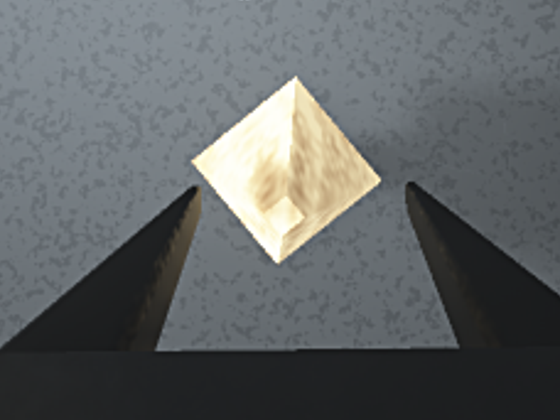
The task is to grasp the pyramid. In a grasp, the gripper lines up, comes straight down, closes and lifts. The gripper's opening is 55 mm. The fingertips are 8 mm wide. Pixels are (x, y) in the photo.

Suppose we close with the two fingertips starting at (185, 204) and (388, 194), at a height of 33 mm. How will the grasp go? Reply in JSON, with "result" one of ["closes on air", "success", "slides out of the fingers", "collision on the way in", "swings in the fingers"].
{"result": "closes on air"}
